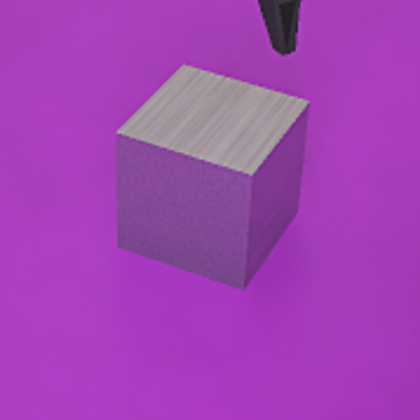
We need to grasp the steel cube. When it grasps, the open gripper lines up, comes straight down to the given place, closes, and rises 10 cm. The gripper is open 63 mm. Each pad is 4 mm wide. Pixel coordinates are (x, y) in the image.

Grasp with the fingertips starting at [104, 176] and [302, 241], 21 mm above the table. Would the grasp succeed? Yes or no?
Yes
